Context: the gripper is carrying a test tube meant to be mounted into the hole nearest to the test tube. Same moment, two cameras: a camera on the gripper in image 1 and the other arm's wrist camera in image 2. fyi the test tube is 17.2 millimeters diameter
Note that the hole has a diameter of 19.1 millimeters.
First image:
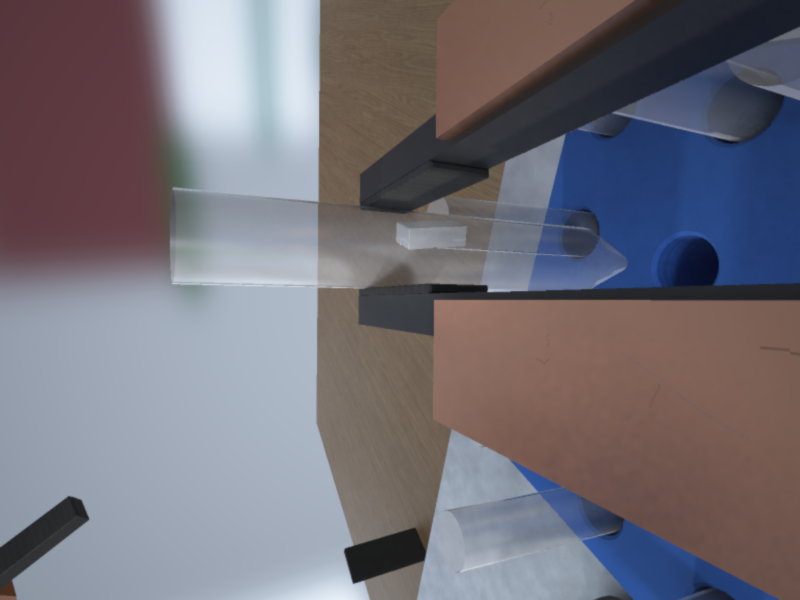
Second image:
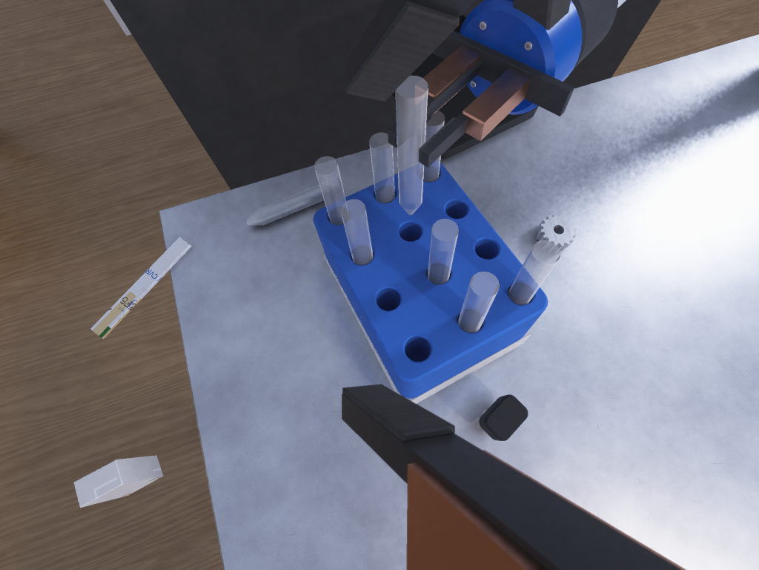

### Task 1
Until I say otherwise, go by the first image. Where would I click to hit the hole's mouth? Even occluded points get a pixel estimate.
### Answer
(683, 267)

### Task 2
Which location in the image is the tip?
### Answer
(620, 263)

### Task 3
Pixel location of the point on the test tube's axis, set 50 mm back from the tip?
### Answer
(463, 253)

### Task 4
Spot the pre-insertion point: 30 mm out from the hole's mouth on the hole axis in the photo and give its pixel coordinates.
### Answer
(608, 262)

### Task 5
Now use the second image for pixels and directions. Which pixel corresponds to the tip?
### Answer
(410, 212)

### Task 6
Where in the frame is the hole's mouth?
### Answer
(410, 231)

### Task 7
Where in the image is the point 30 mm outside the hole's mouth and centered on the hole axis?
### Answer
(410, 209)

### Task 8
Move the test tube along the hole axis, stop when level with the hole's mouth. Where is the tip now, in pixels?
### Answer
(410, 231)

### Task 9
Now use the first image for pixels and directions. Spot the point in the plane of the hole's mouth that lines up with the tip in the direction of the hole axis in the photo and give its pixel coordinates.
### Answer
(683, 266)

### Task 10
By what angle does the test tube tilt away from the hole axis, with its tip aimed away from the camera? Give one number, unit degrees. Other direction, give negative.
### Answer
0

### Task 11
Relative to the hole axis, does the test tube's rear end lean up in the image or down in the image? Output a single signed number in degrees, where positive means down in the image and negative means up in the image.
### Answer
0
